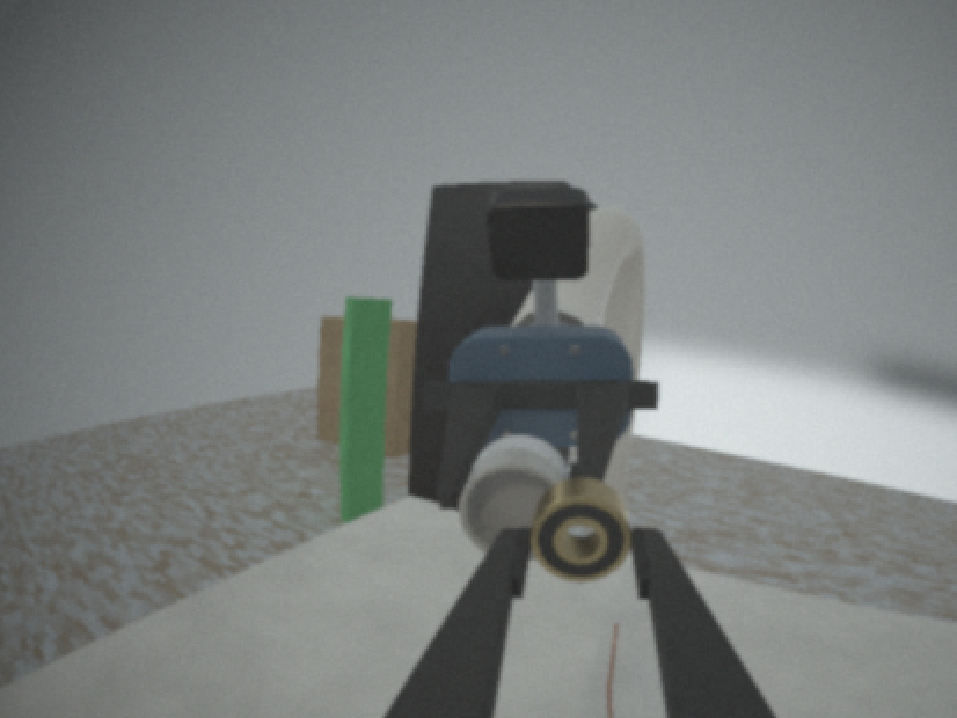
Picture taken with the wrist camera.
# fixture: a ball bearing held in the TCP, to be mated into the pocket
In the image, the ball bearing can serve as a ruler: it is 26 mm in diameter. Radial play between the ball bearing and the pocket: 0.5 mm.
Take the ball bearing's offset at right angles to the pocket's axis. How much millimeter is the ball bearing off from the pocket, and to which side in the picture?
18.7 mm to the right

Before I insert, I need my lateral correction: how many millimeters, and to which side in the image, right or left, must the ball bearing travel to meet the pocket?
18.7 mm, left

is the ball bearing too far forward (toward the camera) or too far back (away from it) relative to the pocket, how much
too far forward, 2.5 mm
